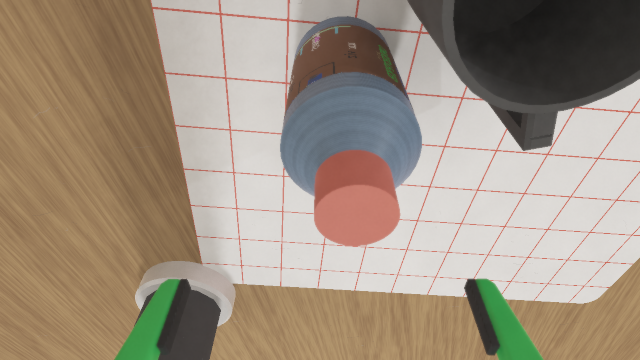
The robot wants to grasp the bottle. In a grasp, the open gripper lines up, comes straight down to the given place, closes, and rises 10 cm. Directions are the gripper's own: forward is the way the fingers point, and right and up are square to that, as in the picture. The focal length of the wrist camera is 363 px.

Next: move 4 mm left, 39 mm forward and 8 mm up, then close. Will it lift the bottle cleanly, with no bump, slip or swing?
Yes

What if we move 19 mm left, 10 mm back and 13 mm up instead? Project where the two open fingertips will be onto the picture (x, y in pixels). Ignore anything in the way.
[96, 285] and [414, 285]
